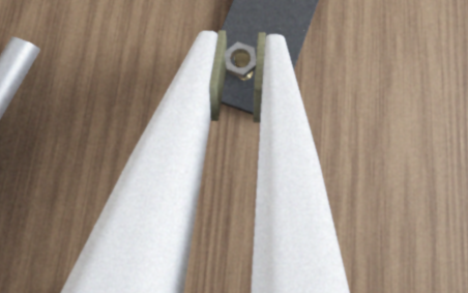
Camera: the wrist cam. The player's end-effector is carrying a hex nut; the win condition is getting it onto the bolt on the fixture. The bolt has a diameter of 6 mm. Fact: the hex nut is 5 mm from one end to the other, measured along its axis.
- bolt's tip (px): (243, 58)
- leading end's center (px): (241, 62)
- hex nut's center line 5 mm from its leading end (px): (240, 58)
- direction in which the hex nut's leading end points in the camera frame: [-0.09, 0.29, 0.95]
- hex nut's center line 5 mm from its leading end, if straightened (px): (240, 58)
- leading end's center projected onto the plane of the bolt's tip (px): (241, 65)

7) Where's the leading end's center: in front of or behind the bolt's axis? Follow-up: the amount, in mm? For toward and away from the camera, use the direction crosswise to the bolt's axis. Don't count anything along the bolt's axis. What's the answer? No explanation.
2.6 mm in front
